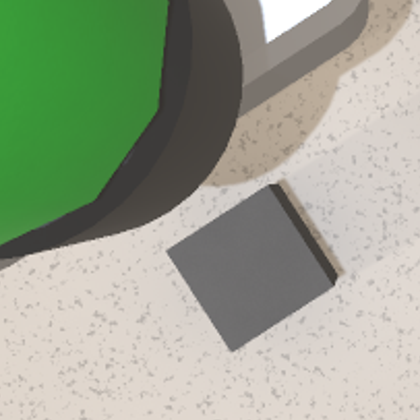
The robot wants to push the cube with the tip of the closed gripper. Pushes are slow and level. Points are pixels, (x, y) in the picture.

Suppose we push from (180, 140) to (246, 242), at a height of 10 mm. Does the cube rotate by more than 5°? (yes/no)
no
